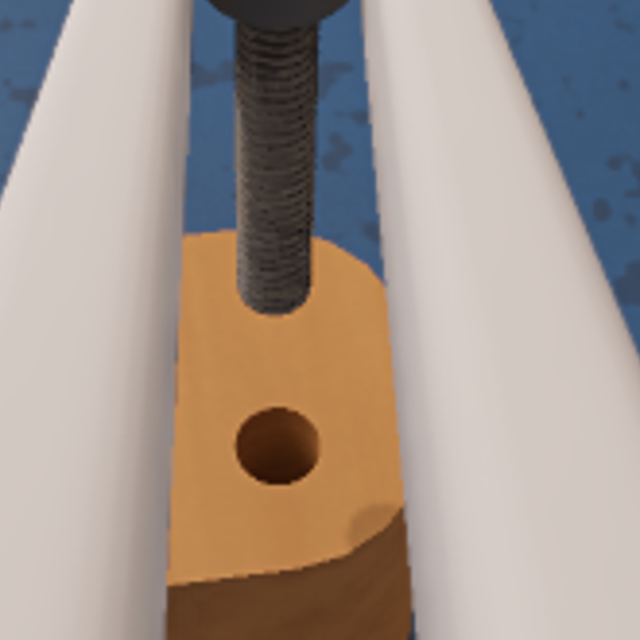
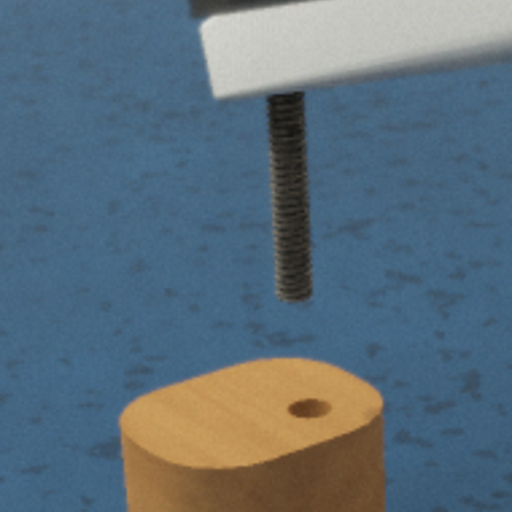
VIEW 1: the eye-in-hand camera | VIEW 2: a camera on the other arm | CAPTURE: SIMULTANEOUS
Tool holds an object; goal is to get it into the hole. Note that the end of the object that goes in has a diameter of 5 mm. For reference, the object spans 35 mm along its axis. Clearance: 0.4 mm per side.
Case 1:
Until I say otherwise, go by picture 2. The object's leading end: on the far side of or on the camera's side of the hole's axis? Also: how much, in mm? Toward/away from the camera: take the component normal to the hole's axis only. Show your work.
Picture 2: tip at x=294, y=296, hole at x=309, y=408
Picture 1: tip at x=274, y=285, hole at x=277, y=445
Let g be the gap along the axis, d the offset away from picture 2's camera, and s the offset to the right in picture 2
s ≈ -1.3 mm
In picture 2 it looks 14.5 mm out along the axis: 0.9 g + 0.43 d = 14.5
In picture 1 it looks 9.8 mm out along the axis: 0.52 g + 0.78 d - 0.36 s = 9.8
Solving: g = 15.3 mm, d = 1.8 mm
So: Far side, 1.8 mm
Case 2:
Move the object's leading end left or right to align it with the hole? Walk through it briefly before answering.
Tip at x=294, y=296, hole at x=309, y=408
Gap along the axis ≈ 15.1 mm
Pushed straight in, it lands at x=299, y=402
Its miss has a component of 10.1 px left
Scale that way ≈ 7.62 px/mm
Offset = 10.1 / 7.62 = 1.3 mm
So: Right
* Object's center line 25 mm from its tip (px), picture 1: x=276, y=30
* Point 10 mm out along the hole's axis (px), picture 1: x=279, y=362
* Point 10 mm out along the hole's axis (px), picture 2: x=306, y=338
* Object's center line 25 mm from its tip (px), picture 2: x=285, y=107
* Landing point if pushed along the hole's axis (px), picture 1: x=272, y=415
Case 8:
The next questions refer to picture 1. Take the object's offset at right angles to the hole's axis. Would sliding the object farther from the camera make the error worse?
Yes
